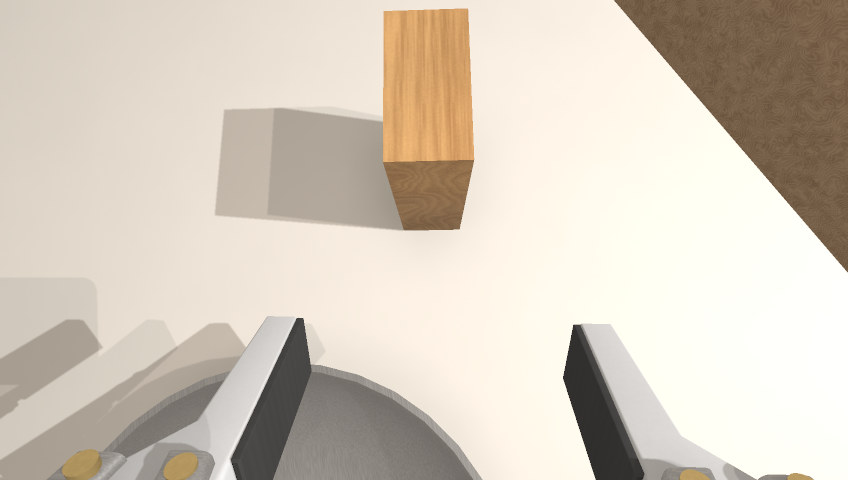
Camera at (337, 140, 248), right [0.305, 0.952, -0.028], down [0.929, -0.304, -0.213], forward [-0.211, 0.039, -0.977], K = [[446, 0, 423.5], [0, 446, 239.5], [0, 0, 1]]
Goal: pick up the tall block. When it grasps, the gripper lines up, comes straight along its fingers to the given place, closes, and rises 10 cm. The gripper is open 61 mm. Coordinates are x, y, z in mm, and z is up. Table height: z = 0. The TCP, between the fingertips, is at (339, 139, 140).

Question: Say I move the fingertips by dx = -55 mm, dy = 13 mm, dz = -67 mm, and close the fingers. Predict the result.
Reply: A finger catches its edge, and pushes it aside.

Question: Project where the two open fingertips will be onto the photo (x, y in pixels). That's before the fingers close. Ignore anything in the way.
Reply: (352, 201) and (501, 204)

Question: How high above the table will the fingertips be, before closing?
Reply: 73 mm
